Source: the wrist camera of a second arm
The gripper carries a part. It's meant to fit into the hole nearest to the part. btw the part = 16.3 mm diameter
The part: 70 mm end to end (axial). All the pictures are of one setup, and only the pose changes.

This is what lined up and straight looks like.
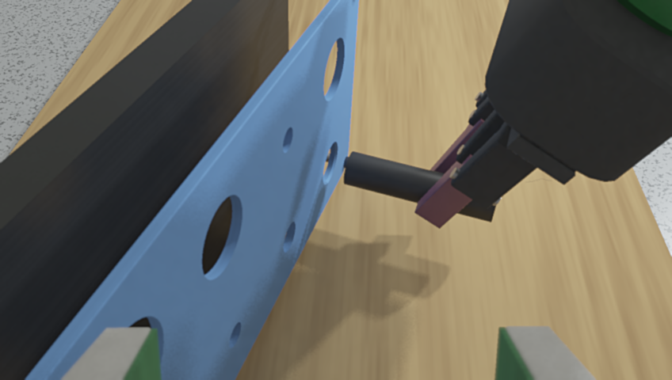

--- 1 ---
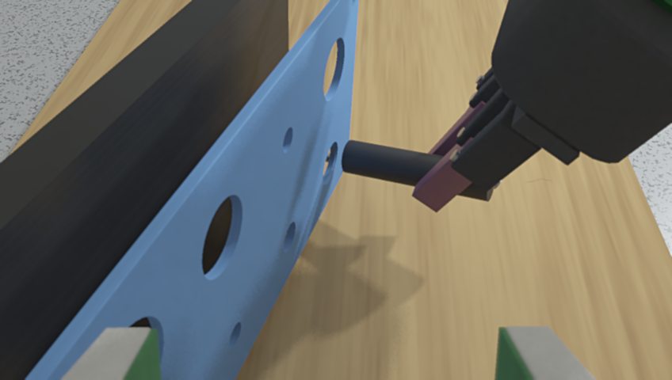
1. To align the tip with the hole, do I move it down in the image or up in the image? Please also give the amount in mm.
down, 5.3 mm
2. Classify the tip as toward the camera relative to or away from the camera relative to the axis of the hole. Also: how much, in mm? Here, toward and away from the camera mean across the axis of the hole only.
away, 6.1 mm
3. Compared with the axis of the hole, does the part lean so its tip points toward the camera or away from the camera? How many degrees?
away, 11°

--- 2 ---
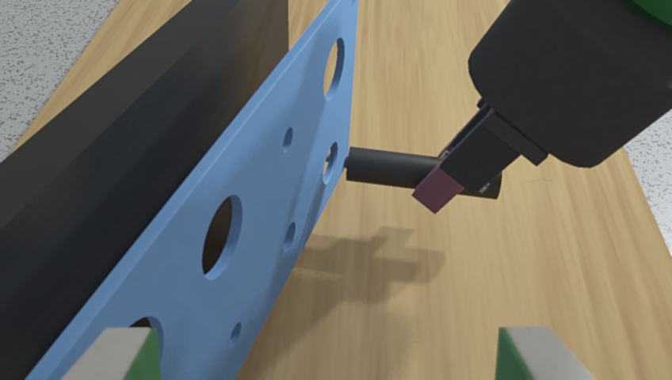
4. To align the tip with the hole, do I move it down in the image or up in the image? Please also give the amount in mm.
down, 1.8 mm
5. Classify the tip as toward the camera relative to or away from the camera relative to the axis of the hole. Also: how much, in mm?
toward, 3.7 mm
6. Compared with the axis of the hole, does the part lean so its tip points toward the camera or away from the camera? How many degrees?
toward, 8°

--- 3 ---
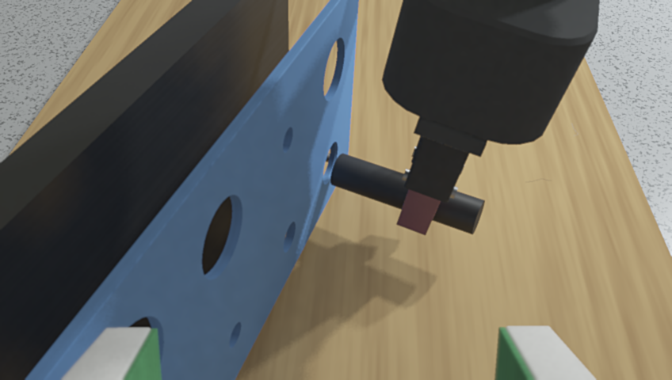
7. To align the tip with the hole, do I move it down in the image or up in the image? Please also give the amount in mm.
up, 2.0 mm
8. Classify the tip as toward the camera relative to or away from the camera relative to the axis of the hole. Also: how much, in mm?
away, 1.8 mm
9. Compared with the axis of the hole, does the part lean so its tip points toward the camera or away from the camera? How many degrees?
away, 6°
